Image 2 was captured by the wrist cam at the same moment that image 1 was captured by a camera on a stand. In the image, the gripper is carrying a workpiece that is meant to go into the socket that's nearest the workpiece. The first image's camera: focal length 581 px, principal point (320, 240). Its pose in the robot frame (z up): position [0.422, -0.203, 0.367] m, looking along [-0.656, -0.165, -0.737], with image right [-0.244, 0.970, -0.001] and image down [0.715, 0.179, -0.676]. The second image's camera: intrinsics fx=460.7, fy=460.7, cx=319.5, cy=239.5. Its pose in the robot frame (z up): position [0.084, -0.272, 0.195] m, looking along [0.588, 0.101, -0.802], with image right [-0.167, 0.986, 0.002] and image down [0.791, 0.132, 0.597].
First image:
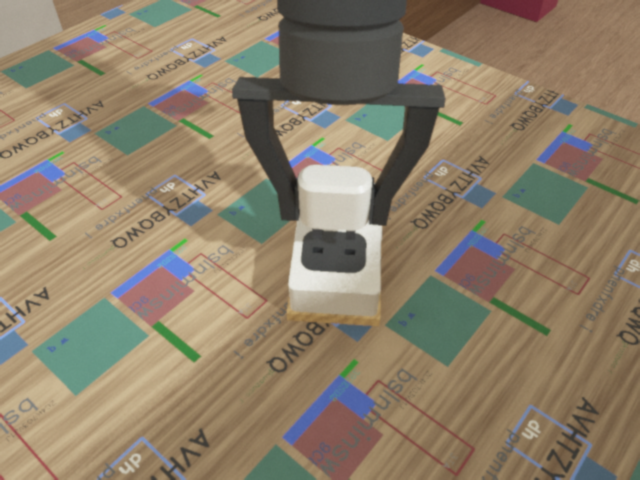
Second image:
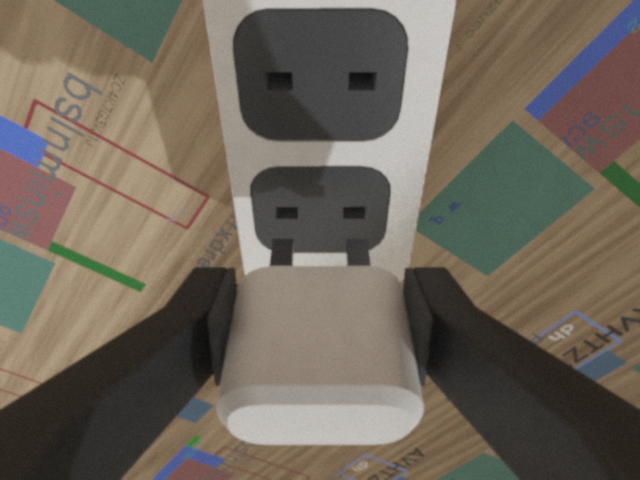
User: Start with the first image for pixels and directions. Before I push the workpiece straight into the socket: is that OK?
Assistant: Yes. It's lined up and straight, so slide it straight in.
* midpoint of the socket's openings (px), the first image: (333, 251)
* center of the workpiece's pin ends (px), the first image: (333, 237)
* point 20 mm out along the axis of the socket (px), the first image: (334, 232)
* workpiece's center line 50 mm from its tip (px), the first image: (334, 184)
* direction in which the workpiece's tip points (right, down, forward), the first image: [0.01, 0.62, 0.79]
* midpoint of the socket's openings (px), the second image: (320, 212)
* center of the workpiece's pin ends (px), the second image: (319, 242)
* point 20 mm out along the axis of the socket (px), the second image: (320, 254)
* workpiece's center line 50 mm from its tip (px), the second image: (319, 393)
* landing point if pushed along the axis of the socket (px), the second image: (319, 212)
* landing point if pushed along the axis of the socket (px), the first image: (333, 250)
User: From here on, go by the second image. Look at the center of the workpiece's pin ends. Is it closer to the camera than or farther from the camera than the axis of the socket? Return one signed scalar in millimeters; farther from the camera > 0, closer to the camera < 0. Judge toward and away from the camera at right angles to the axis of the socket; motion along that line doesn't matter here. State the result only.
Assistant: 0
